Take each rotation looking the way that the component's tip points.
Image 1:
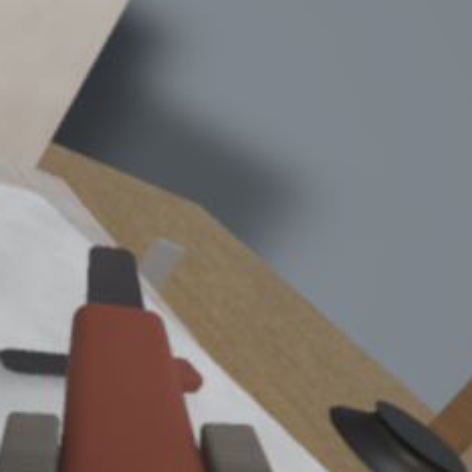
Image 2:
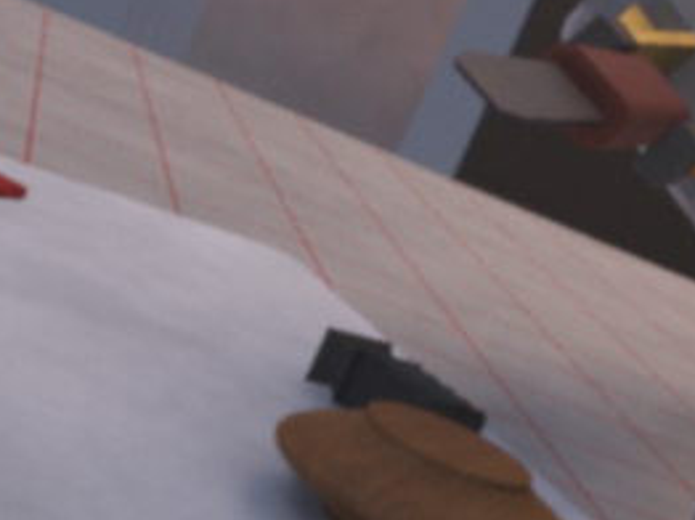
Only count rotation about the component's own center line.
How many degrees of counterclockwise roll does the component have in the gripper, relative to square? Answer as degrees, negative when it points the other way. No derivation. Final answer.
-5

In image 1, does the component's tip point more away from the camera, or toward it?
away

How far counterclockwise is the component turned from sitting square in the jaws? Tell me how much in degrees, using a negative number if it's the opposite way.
-5
